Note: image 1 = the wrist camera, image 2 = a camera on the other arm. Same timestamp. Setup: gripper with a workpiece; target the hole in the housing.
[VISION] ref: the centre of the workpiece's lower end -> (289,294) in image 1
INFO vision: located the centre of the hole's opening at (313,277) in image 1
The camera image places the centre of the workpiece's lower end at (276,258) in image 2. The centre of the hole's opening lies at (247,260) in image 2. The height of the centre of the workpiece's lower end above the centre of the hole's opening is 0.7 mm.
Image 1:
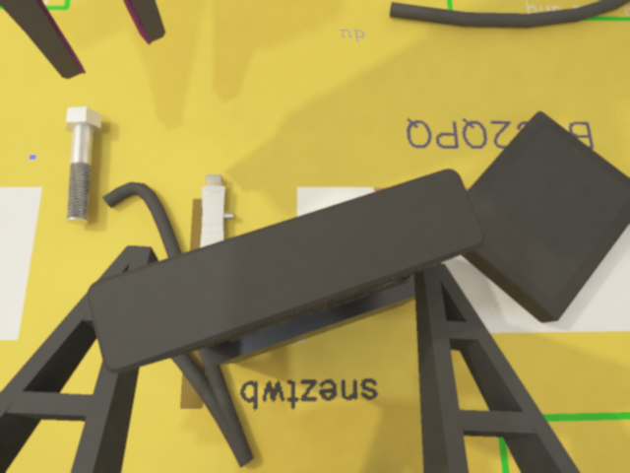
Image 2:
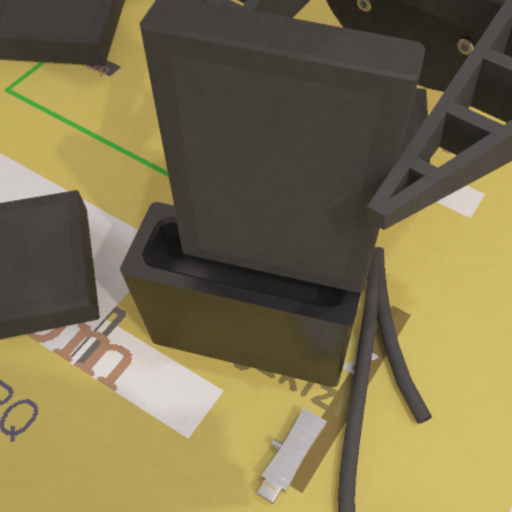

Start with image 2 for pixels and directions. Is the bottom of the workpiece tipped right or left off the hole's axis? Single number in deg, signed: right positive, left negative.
-2

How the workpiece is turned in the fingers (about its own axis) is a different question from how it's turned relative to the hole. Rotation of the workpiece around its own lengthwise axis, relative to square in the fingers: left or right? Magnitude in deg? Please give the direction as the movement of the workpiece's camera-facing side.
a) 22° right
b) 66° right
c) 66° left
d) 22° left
a

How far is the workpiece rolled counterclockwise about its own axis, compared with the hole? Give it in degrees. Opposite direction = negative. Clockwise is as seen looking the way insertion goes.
1

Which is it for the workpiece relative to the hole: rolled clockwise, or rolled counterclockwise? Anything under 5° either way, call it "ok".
ok

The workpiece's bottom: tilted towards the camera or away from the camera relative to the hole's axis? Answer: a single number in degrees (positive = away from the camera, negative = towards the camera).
-4

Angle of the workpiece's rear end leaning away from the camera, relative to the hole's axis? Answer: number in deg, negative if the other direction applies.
4
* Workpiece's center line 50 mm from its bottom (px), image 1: (291,277)
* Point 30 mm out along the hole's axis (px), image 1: (319,255)
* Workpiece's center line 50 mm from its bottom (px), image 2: (280,118)
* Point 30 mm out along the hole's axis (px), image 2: (241,192)
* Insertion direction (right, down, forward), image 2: [-0.03, 0.45, 0.89]
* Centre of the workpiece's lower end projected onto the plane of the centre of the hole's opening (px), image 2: (276,259)
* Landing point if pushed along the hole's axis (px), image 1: (289,295)

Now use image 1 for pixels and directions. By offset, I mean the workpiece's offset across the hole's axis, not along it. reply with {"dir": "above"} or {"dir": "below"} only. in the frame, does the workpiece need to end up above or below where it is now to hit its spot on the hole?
{"dir": "above"}

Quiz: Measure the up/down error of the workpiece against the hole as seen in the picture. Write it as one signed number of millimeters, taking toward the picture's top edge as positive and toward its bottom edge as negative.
-5 mm

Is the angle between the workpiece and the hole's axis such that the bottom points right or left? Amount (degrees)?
Left, 1°
